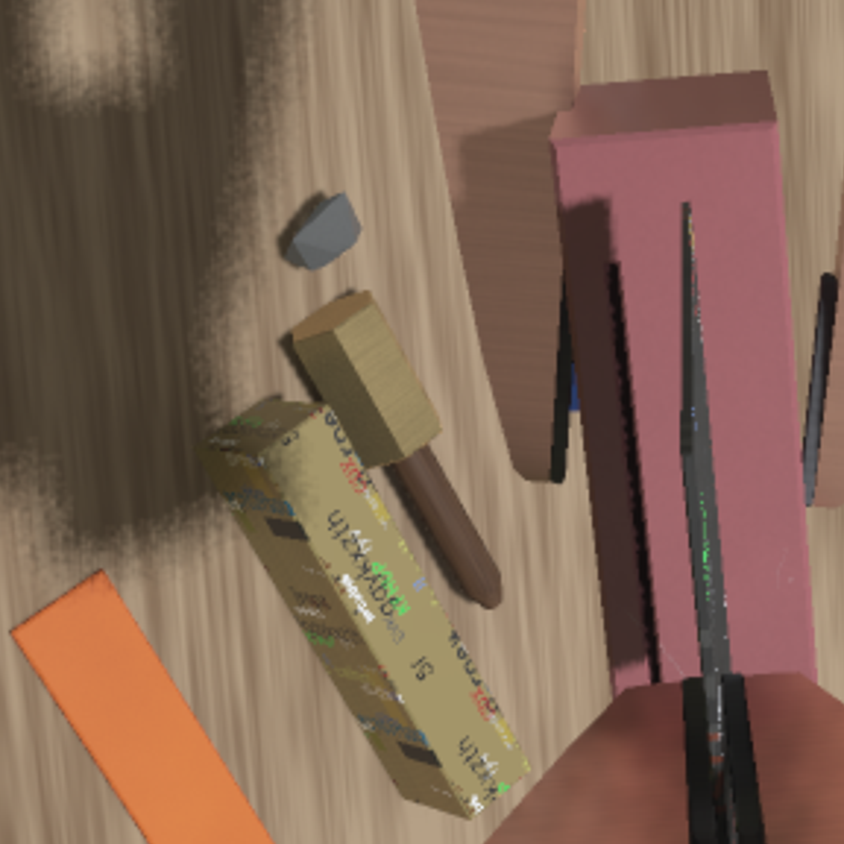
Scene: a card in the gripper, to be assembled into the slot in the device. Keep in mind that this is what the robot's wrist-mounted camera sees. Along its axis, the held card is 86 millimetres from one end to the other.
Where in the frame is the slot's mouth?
(636, 499)
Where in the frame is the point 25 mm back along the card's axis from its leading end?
(710, 530)
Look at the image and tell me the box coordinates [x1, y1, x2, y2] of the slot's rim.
[607, 274, 662, 705]
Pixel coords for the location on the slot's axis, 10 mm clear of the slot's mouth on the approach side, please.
(634, 527)
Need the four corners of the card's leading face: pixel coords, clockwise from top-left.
(682, 215), (691, 214), (731, 670), (723, 671)
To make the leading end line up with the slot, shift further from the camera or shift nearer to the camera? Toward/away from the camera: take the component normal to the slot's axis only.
Further
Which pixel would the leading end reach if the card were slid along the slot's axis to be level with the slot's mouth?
(707, 414)
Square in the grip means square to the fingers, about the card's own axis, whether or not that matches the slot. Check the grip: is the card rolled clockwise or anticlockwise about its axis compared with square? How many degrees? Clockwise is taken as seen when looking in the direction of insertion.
0°
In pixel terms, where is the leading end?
(708, 452)
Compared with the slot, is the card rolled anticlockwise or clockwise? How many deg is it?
0°
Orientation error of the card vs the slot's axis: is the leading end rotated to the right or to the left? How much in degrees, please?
0°
